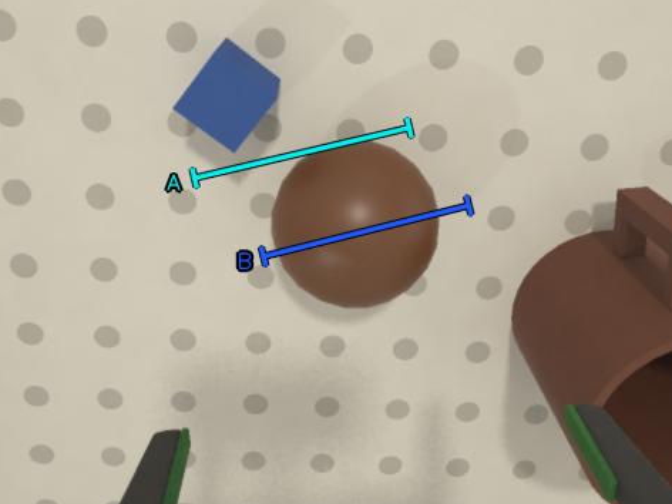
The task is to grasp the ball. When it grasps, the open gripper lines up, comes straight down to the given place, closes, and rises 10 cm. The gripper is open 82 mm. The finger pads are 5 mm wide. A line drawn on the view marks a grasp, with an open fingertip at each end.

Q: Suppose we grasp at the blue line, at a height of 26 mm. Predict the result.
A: It's held firmly, and lifts cleanly.
